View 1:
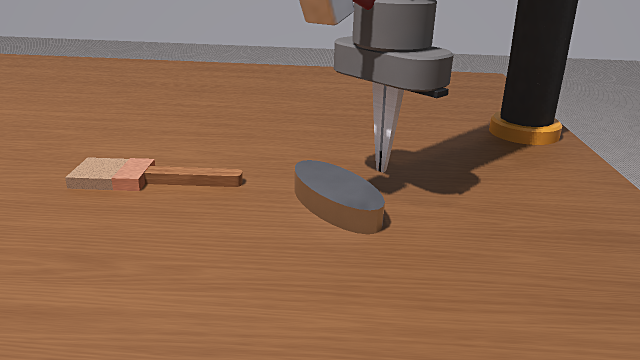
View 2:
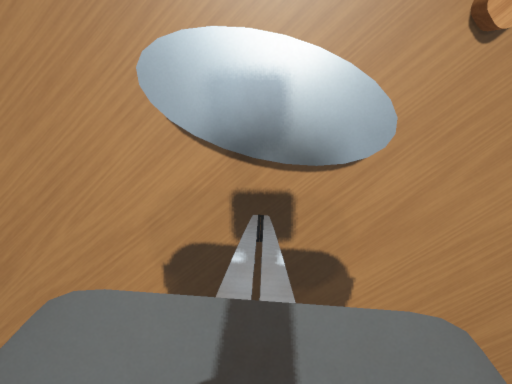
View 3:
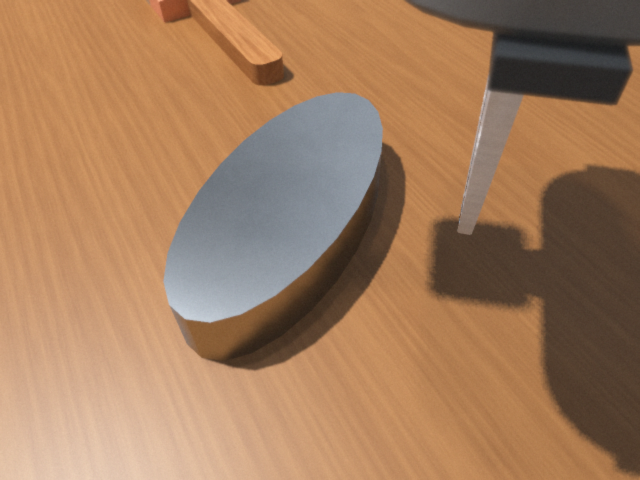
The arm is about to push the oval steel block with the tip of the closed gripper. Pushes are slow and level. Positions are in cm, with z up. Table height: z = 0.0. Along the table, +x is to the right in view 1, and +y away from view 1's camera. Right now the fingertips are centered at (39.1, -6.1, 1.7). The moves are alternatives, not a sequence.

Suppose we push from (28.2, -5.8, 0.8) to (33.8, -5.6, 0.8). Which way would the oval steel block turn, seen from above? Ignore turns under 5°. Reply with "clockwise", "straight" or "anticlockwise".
clockwise

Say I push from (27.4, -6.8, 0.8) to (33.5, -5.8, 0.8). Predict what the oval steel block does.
It slides, and turns clockwise by about 25° (seen from above).

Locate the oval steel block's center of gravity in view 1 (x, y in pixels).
(336, 193)

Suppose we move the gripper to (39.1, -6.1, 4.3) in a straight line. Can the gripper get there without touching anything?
Yes.

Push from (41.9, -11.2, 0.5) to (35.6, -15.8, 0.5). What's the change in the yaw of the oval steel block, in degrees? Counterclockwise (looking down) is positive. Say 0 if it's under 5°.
-31

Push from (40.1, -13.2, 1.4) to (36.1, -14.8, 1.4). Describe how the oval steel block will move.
It slides, and turns clockwise by about 25° (seen from above).

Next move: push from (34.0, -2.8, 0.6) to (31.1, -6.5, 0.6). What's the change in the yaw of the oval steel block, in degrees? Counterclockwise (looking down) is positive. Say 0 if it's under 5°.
17

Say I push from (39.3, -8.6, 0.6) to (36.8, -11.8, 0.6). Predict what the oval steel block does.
It slides, and turns clockwise by about 15° (seen from above).

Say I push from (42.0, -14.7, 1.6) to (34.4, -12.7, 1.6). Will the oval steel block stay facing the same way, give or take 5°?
No
